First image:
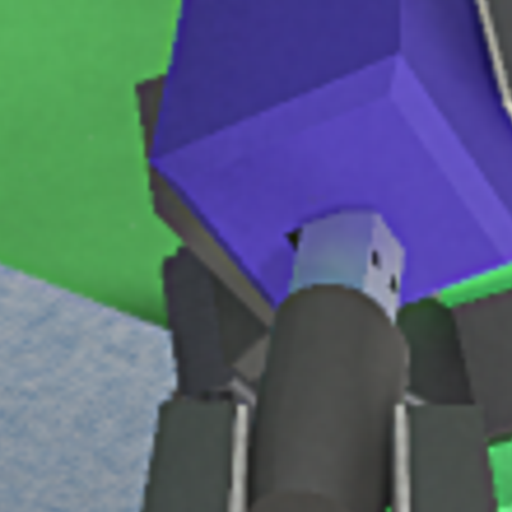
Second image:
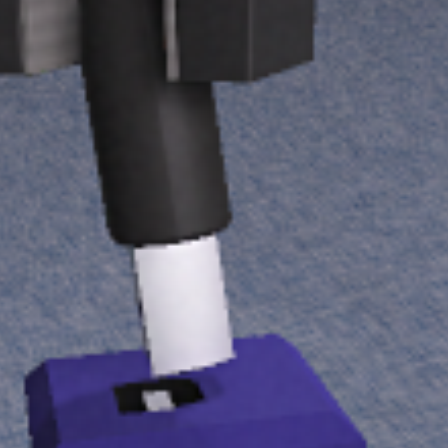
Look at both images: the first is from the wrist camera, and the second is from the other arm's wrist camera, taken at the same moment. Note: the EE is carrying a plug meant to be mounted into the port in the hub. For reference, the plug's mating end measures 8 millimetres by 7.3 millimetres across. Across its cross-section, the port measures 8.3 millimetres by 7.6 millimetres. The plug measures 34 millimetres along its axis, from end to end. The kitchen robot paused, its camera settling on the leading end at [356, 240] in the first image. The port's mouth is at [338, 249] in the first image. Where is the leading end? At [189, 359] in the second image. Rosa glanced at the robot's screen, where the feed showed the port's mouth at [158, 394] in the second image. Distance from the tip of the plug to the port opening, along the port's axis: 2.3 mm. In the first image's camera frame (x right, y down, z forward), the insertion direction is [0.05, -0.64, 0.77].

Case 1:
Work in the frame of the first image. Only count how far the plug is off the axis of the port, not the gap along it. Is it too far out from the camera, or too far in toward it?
Too far in toward the camera, 3.4 mm.
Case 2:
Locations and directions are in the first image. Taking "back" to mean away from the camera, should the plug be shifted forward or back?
back
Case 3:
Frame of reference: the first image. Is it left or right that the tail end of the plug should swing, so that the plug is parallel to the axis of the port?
right
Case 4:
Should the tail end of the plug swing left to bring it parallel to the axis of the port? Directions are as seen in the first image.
no
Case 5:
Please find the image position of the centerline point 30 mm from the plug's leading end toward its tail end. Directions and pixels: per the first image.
[316, 494]
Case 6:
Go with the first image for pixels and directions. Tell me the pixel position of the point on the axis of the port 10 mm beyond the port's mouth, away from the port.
[333, 322]
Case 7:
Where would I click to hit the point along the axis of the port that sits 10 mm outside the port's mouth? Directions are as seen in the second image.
[149, 285]
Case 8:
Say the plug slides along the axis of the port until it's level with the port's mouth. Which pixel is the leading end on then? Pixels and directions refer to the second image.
[191, 383]
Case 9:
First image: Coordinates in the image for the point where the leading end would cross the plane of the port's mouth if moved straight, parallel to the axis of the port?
[357, 224]
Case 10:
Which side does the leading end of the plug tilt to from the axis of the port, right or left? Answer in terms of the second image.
right
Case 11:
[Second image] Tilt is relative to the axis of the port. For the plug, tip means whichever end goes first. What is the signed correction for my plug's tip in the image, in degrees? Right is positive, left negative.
-4°
